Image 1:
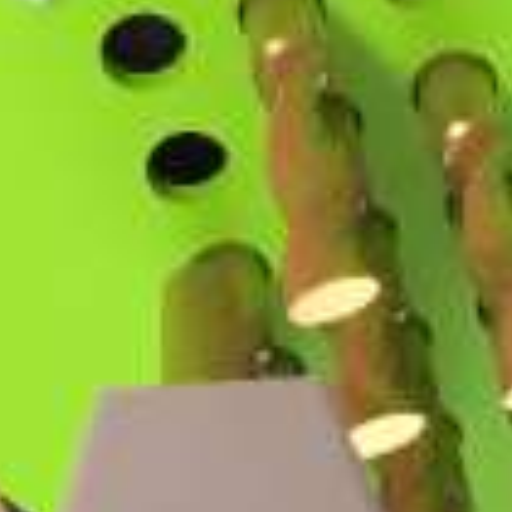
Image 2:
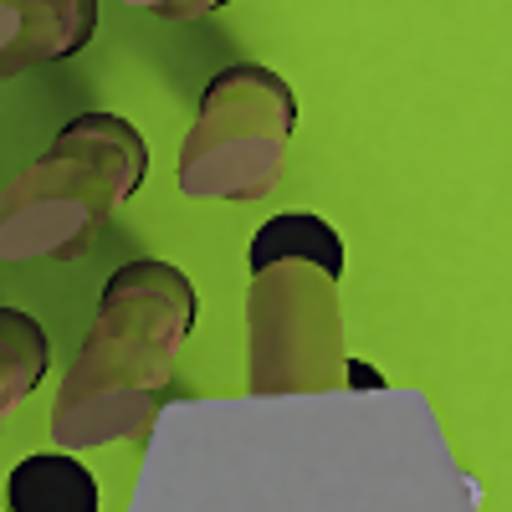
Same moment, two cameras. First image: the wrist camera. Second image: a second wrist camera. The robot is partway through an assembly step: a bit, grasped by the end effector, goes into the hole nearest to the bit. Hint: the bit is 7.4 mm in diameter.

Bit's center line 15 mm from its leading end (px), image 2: [297, 373]
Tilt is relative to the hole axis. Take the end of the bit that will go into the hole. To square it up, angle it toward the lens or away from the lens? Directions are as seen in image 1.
Toward the lens
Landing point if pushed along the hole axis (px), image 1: [189, 168]
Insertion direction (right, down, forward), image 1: [-0.08, -0.51, 0.86]
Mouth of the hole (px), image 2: [296, 258]
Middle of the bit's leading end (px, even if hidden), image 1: [200, 297]
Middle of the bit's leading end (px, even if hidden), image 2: [292, 298]
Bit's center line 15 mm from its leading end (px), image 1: [203, 362]
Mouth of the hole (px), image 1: [188, 168]
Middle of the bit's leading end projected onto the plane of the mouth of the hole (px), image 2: [294, 258]
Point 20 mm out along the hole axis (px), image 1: [197, 279]
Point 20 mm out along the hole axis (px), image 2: [294, 293]
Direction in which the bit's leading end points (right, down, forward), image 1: [-0.05, -0.31, 0.95]
